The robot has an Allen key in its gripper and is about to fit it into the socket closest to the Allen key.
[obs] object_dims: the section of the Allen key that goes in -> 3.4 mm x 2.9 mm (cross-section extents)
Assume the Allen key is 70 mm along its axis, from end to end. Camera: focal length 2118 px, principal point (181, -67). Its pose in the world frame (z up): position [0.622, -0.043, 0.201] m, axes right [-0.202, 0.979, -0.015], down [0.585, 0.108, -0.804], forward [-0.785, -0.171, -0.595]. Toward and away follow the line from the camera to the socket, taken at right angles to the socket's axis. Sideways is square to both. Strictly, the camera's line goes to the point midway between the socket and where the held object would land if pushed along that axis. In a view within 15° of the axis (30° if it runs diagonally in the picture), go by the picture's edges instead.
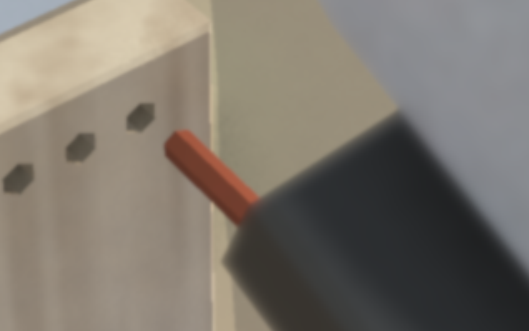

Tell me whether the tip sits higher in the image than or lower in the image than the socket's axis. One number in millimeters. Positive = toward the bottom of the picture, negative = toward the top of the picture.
-0.5
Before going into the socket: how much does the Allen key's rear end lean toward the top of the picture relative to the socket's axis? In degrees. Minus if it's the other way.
-2
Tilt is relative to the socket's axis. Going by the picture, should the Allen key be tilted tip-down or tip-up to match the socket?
tip-down
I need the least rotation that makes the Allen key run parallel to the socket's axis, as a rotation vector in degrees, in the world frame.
[3, -2, 0]
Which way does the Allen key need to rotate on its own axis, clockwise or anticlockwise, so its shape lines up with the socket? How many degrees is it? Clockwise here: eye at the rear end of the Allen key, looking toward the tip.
clockwise, 6 deg
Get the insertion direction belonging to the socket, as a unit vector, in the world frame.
[-0.66, -0.75, 0.00]
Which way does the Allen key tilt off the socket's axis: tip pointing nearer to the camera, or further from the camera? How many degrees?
nearer, 3 deg
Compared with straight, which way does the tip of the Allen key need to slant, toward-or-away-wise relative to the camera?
Away from the camera
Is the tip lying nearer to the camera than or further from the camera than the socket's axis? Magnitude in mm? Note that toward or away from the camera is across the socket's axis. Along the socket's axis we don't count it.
nearer, 0.9 mm
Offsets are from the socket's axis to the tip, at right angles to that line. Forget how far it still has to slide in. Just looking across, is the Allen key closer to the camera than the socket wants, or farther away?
closer
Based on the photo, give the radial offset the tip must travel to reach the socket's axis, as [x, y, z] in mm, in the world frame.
[-0.1, 0.0, -1.1]
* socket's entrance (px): (140, 118)
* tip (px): (175, 141)
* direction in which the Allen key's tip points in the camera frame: [-0.60, -0.52, 0.61]
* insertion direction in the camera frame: [-0.60, -0.47, 0.65]
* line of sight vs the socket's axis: 52 deg
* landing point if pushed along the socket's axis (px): (139, 109)
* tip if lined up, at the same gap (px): (176, 149)
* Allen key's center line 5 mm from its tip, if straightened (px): (207, 170)
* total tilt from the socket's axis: 3 deg
